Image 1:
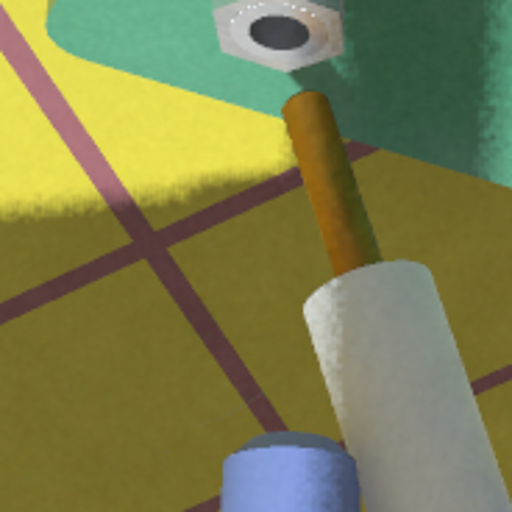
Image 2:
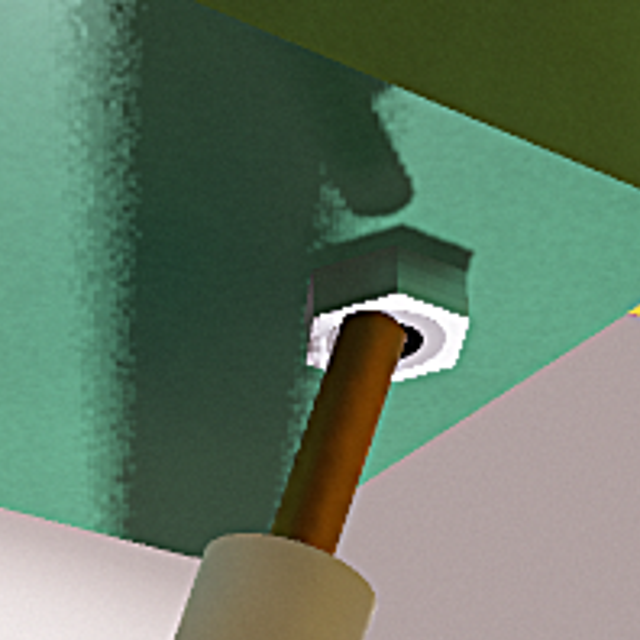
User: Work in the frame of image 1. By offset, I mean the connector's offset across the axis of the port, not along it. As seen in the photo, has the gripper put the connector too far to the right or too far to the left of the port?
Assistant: It has put it too far to the right.
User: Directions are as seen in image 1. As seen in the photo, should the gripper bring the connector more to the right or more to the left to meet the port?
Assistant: It should bring it more to the left.
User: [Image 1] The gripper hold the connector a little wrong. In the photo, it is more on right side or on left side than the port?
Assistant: Right side
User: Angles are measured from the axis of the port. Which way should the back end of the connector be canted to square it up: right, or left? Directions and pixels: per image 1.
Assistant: It should be canted left.
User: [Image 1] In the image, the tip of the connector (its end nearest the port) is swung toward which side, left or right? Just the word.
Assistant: left
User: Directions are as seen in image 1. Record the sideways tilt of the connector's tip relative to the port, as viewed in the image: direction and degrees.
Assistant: Left, 18°
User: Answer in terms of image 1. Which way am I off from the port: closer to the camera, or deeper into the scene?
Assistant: Deeper into the scene.
